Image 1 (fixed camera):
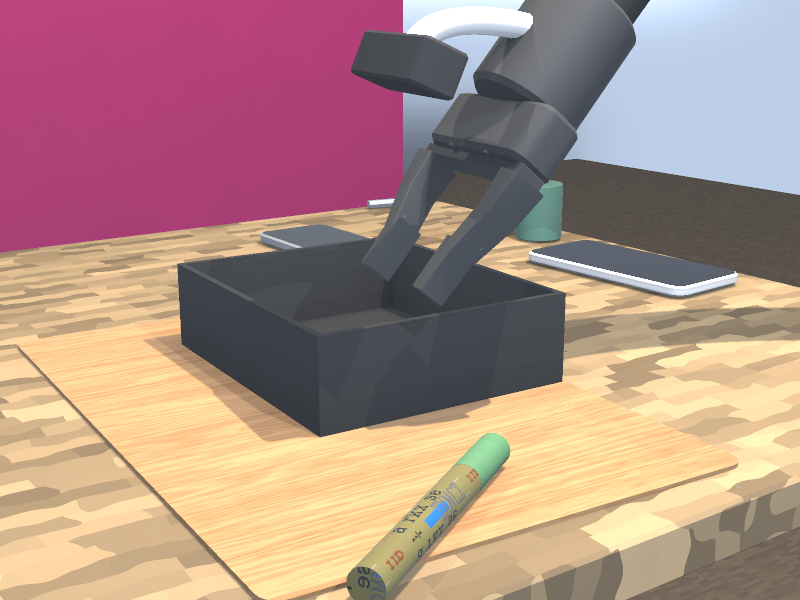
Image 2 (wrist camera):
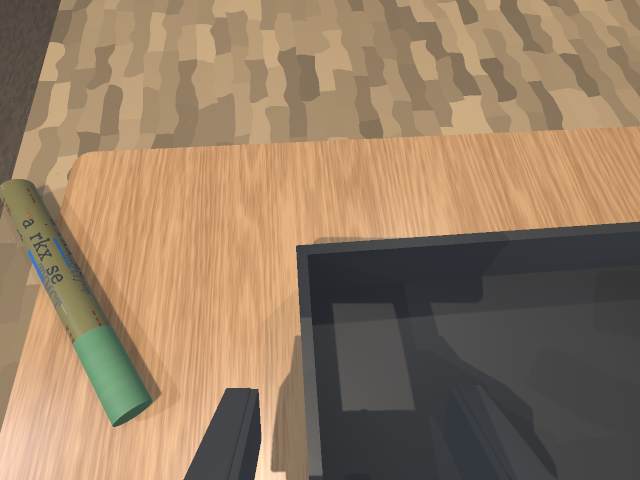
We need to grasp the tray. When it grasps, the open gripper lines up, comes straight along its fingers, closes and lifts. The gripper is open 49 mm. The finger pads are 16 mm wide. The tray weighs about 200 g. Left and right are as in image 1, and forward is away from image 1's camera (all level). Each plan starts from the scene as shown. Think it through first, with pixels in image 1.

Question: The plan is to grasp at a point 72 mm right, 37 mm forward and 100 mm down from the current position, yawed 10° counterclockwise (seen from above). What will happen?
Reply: Open fingertips: (496, 424) and (556, 449)
Their height above the table: -31 mm
Way in: a finger hits the table at (606, 384).
Answer: A finger hits the table on the way in.

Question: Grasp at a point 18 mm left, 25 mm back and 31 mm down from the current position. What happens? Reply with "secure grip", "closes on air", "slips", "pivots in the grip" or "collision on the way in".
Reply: Open fingertips: (343, 342) and (386, 368)
Their height above the table: 38 mm
Way in: clear.
The fingers overlap it by 25 mm from their tips.
Width at the pads: 5 mm
Once gripped, the pads press on it head-on.
Weight: about 200 g
Center of mass: (361, 334)
The pads can hold that.
Answer: secure grip
